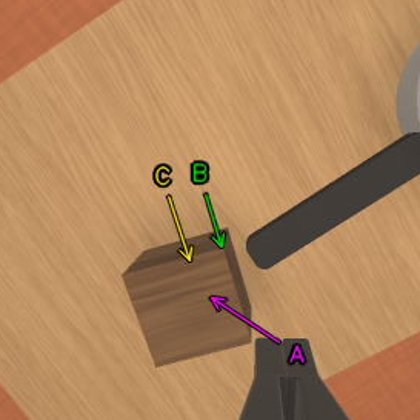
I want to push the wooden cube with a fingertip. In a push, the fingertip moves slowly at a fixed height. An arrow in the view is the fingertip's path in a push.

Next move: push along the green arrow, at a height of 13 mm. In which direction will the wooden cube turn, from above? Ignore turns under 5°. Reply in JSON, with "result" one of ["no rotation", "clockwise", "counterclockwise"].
{"result": "clockwise"}
